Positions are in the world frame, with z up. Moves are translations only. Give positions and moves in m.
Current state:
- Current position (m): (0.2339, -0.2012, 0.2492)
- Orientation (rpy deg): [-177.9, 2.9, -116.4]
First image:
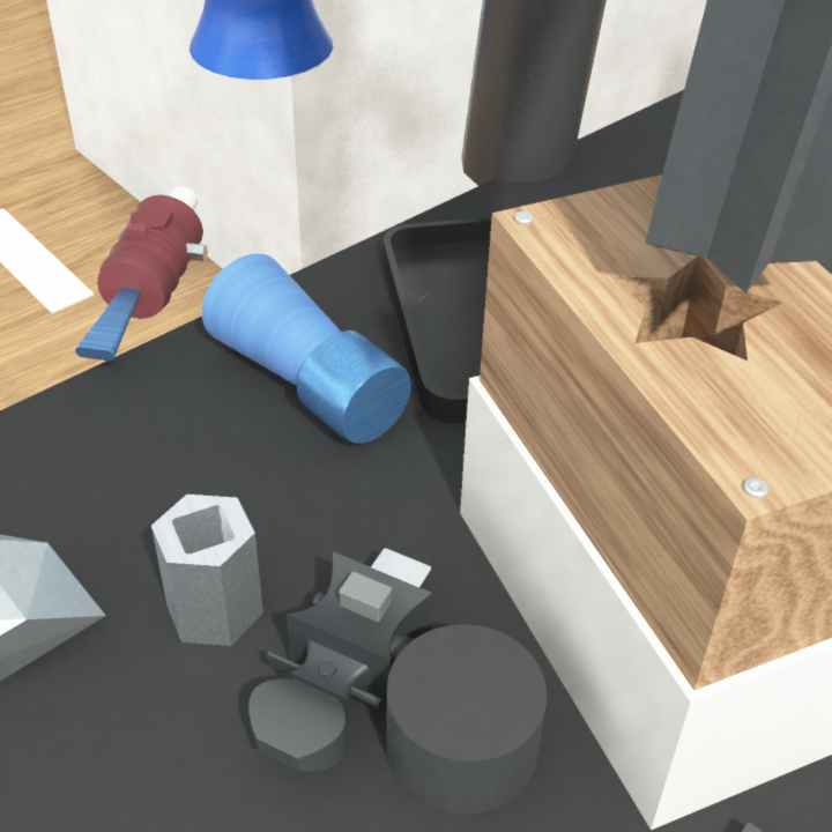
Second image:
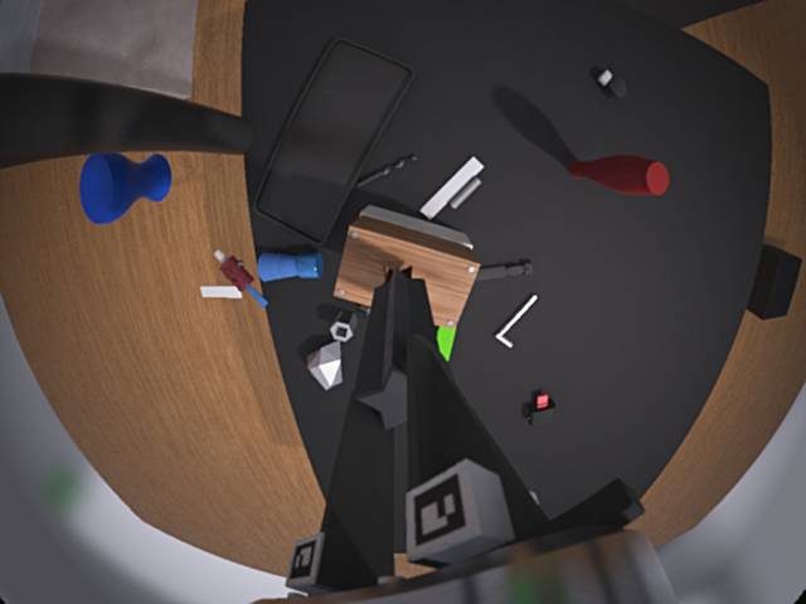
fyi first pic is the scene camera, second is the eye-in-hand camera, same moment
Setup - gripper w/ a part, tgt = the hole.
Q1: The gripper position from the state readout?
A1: (0.2339, -0.2012, 0.2492)

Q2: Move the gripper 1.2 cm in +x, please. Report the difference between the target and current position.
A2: (0.0120, 0.0000, 0.0000)
